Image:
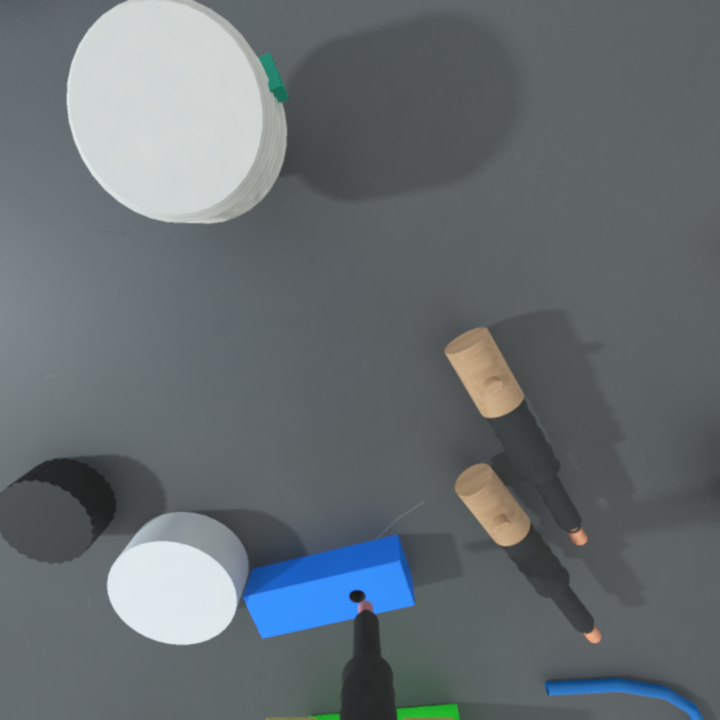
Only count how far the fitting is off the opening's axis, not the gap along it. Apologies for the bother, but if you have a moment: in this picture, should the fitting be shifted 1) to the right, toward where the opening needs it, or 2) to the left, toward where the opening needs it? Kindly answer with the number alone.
2
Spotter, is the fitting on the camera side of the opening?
Yes
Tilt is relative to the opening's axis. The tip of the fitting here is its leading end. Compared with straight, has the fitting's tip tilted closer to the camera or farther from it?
Farther from the camera.
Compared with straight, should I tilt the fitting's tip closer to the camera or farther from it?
Closer to the camera.
